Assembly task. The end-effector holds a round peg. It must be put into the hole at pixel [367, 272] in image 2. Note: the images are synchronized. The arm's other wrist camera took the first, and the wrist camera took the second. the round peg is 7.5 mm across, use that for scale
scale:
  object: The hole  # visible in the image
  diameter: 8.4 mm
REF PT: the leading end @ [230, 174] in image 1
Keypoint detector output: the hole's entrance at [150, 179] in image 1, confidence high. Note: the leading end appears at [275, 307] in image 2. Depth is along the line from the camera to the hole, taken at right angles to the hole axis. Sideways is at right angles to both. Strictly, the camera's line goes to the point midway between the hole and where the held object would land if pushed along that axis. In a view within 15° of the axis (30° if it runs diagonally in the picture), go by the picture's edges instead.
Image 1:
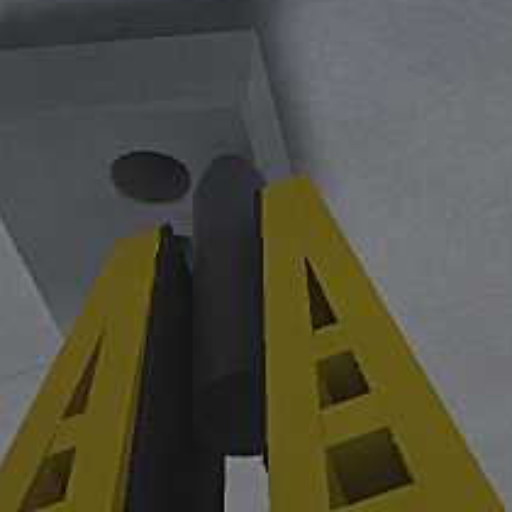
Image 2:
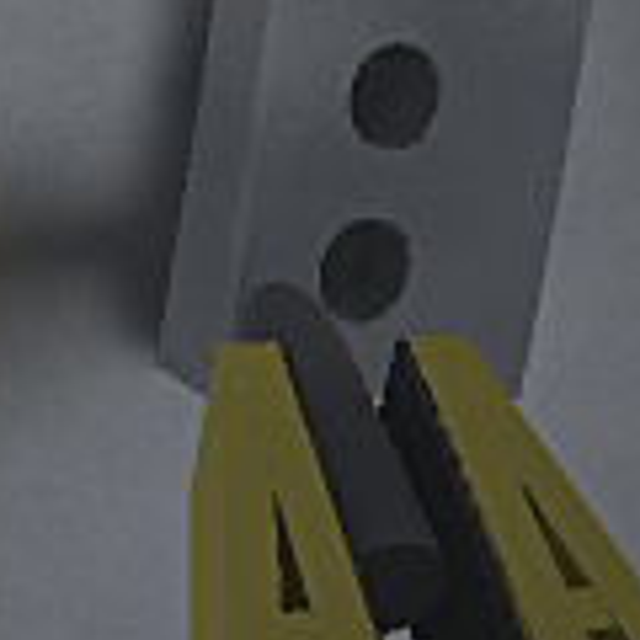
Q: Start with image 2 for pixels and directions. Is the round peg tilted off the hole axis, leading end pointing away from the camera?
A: yes
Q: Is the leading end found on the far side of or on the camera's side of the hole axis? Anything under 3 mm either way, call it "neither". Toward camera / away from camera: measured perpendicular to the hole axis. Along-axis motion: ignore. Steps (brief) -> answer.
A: Image 2: leading end at [275, 307], hole at [367, 272]
Image 1: leading end at [230, 174], hole at [150, 179]
Let g be the gap along the axis, d the offset away from image 2's camera, and s the offset downward in image 2
s ≈ 5.5 mm
In image 2 it looks -5.2 mm out along the axis: 0.58 g + 0.81 d - 0.03 s = -5.2
In image 1 it looks -1.8 mm out along the axis: 0.79 g + 0.02 d - 0.61 s = -1.8
Solving: g = 2.2 mm, d = -7.8 mm
Answer: camera's side
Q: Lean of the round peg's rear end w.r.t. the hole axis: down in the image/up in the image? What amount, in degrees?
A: down, 21 degrees
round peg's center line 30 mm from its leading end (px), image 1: [244, 393]
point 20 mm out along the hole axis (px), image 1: [115, 362]
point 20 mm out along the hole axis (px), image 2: [517, 340]
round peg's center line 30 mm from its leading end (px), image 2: [381, 567]
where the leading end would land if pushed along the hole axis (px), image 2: [262, 300]
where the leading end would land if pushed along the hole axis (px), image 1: [232, 157]
